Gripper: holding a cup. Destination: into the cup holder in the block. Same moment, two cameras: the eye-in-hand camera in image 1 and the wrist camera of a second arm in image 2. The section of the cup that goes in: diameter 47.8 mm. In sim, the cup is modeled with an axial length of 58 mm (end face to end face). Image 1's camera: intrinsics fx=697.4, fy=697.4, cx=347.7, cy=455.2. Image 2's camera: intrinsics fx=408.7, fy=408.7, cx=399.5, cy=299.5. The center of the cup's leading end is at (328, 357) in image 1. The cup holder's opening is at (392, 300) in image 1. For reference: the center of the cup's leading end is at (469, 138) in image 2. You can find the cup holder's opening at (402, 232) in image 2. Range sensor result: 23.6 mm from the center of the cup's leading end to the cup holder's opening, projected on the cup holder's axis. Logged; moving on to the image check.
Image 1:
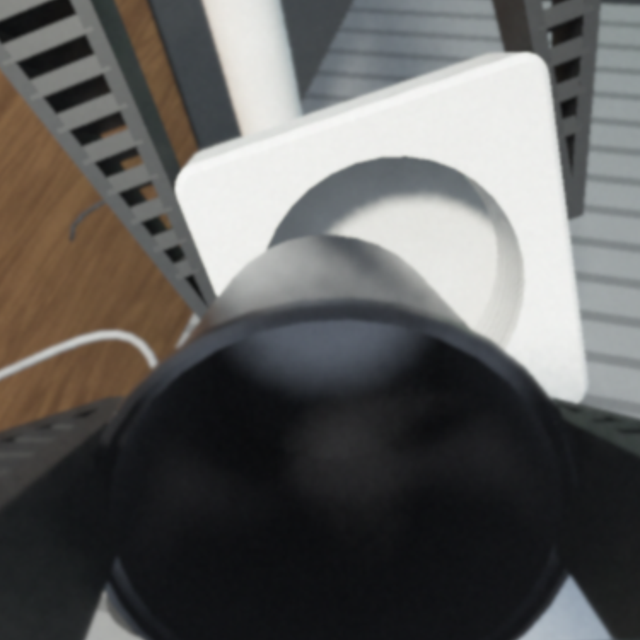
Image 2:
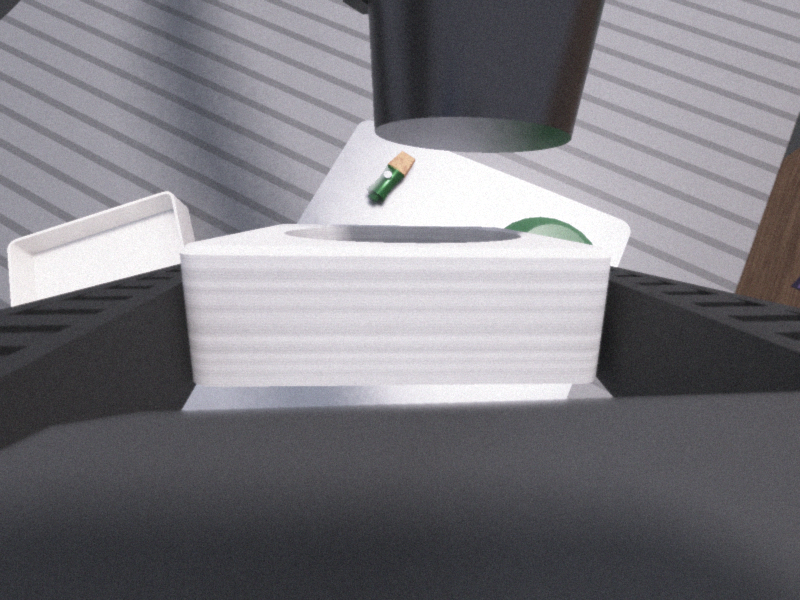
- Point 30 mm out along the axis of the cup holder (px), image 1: (415, 349)
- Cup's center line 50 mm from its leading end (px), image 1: (337, 504)
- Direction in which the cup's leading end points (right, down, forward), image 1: [-0.05, -0.52, 0.85]
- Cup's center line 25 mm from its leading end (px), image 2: (479, 27)
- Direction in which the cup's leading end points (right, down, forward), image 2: [-0.06, 0.97, 0.22]
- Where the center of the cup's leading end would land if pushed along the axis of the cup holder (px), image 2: (464, 233)
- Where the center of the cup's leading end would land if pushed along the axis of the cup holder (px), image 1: (321, 318)
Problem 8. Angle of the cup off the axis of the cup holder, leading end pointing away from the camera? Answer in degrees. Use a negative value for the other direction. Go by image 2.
-0.8
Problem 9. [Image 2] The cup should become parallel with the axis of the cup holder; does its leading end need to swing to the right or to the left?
Right
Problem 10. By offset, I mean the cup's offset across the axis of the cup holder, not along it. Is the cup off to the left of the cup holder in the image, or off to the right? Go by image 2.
It's off to the right.
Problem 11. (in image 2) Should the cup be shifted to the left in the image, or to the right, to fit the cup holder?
It should be shifted to the left.
